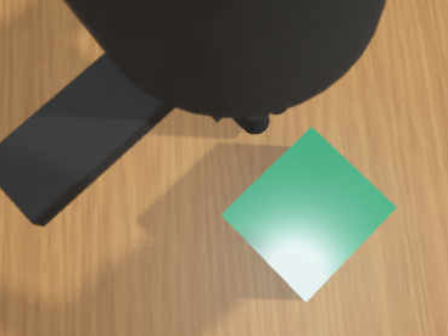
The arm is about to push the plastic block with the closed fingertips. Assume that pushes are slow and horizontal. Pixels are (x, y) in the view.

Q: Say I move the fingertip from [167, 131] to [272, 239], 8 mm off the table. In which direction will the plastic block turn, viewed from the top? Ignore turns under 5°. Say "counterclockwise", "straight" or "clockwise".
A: counterclockwise
